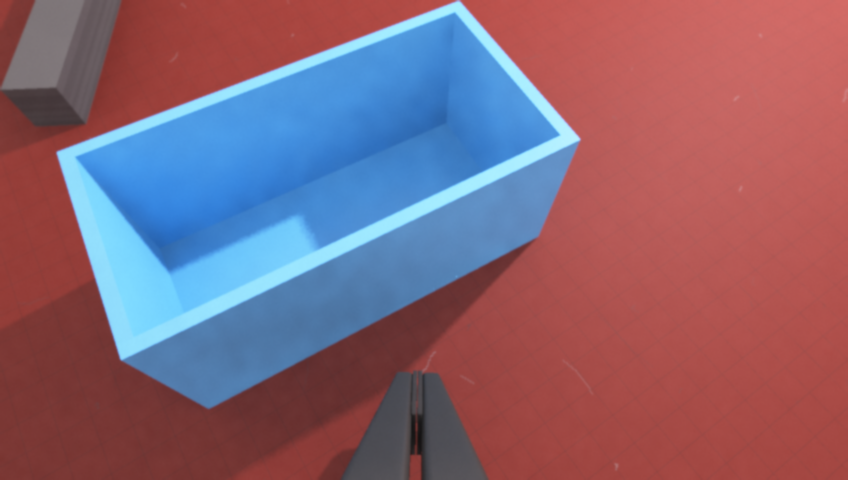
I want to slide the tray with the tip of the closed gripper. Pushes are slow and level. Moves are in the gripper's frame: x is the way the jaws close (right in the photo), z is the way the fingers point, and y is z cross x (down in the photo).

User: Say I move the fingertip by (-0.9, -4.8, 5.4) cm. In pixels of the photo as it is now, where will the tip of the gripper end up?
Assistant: (396, 193)

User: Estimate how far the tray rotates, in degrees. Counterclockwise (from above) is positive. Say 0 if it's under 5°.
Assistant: 29

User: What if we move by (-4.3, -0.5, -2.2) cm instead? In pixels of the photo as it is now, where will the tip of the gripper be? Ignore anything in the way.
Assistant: (255, 421)
